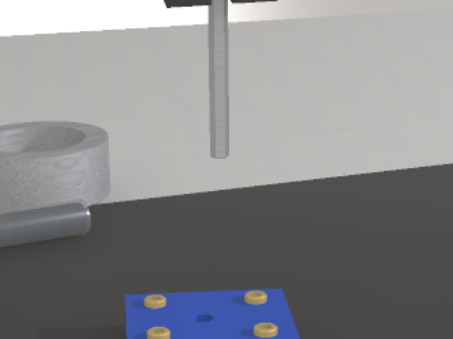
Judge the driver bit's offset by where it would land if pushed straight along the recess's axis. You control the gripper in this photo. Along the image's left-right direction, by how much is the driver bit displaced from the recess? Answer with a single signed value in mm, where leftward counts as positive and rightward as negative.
-3 mm
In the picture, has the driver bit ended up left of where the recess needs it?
No
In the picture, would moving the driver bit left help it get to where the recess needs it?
Yes
